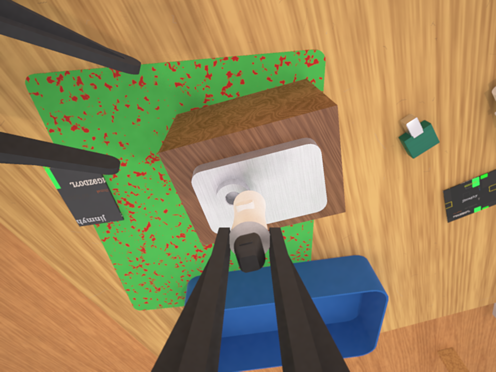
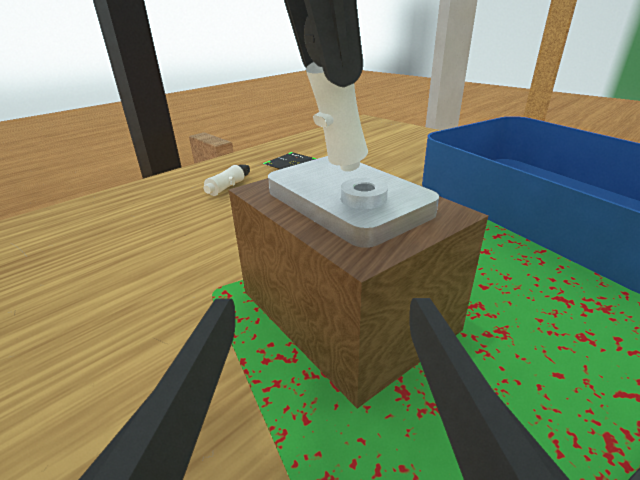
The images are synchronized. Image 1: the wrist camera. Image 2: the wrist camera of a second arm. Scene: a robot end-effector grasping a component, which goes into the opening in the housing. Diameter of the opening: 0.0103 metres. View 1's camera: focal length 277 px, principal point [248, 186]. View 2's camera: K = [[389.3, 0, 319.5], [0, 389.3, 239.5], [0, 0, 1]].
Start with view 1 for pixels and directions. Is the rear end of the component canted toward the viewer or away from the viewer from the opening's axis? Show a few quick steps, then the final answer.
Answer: If it were straight, the component would be seen about 36° from end-on
It's seen about 21° from end-on
Its rear end leans 36 - 21 = 15° toward the viewer, so its leading end points away from the viewer
Answer: toward

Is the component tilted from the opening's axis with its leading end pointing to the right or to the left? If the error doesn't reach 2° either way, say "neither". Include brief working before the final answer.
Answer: Leading end at [249, 201]
50 mm back along its center line: [249, 240]
If it were straight, that would be at [256, 262]
The difference has a component of 5.7 px to the left
At about 2.11 px/mm, that's 5.7 / 2.11 = 2.7 mm
Its rear end leans asin(2.7 / 50) = 3° that way, so its leading end points to the right
Answer: right

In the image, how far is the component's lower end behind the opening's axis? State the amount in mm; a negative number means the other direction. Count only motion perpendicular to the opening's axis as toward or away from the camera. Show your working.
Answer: View 1: leading end at [249, 201], opening at [233, 198]
View 2: leading end at [350, 166], opening at [364, 186]
Let g be the gap along the axis, d the offset away from view 1's camera, and s the offset to the right in view 1
s ≈ 10.2 mm
In view 1 it looks 2.3 mm out along the axis: 0.57 g + 0.82 d - 0.04 s = 2.3
In view 2 it looks 10.0 mm out along the axis: 0.92 g + 0.21 d + 0.34 s = 10.0
Solving: g = 7.5 mm, d = -1.9 mm
Answer: -1.9
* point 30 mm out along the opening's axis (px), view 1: [234, 229]
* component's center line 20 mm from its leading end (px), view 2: [342, 129]
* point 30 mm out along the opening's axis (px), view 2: [366, 125]
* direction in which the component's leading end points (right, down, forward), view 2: [0.23, 0.74, 0.64]
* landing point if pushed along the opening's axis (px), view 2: [350, 180]
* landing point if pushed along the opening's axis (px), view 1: [248, 195]
